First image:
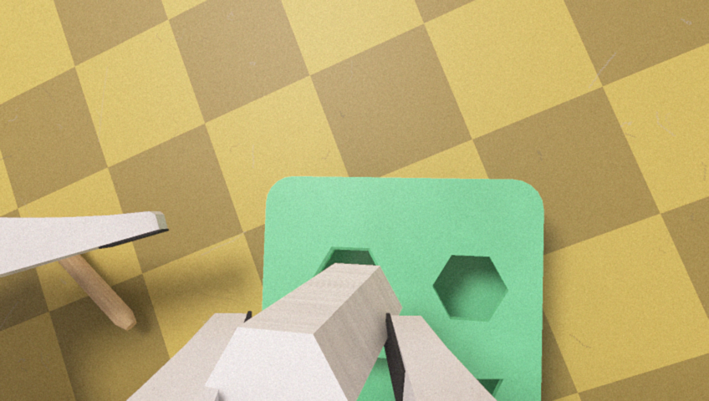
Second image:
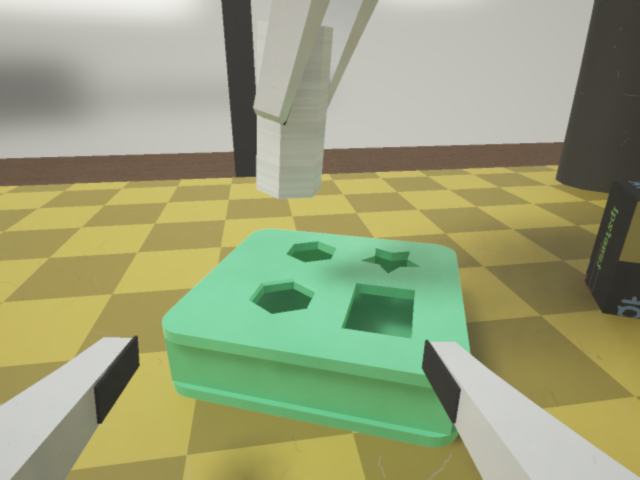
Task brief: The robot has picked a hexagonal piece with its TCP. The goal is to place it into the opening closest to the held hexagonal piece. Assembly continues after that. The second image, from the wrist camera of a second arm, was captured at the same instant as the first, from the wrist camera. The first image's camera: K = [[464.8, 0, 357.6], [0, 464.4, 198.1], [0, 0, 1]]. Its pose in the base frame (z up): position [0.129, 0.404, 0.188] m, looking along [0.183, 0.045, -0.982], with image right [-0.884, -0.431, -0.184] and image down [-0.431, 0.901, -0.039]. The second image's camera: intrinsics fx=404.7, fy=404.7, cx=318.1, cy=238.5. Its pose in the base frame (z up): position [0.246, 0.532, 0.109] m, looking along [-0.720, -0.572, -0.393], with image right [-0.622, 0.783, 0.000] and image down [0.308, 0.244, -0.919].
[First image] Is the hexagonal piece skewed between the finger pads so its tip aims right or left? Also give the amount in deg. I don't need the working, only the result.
right, 17°
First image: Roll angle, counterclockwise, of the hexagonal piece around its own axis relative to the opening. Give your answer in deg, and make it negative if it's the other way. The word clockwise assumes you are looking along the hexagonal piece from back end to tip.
0
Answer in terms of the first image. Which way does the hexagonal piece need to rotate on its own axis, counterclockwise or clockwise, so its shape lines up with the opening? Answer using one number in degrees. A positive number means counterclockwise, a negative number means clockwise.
0
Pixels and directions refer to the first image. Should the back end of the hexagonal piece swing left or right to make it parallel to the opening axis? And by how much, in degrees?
right, 3°
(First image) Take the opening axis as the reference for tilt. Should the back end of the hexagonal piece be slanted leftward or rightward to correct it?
It should be slanted rightward.
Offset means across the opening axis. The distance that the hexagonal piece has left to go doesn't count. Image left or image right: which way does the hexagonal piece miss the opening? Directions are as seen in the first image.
Image right
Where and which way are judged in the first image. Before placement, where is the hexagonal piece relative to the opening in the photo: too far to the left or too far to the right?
It's too far to the right.
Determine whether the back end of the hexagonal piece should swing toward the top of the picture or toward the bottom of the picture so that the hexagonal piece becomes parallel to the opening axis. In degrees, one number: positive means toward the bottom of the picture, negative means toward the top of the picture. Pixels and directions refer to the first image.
-5
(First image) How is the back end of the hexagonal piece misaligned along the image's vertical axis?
Tilted down
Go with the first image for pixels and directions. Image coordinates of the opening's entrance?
[349, 281]
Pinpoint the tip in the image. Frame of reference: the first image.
[356, 304]
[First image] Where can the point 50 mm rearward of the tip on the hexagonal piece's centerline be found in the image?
[283, 388]
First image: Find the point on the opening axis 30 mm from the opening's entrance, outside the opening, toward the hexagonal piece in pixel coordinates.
[328, 295]
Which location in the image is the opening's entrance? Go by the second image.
[284, 294]
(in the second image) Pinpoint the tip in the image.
[289, 187]
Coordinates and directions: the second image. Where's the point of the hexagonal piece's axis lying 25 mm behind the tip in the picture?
[292, 118]
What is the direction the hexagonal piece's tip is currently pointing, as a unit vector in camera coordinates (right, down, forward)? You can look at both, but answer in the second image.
[-0.07, 0.89, 0.45]
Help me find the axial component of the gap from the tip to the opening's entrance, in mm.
39.6 mm
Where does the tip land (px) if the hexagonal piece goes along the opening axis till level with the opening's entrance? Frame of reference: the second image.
[292, 282]
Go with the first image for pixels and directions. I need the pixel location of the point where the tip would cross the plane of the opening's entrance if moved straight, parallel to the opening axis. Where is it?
[378, 282]
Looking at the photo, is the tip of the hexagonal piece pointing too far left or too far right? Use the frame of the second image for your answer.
It's pointing too far left.
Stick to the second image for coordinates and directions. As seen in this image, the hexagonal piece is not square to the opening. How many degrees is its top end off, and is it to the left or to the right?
4 degrees, to the right
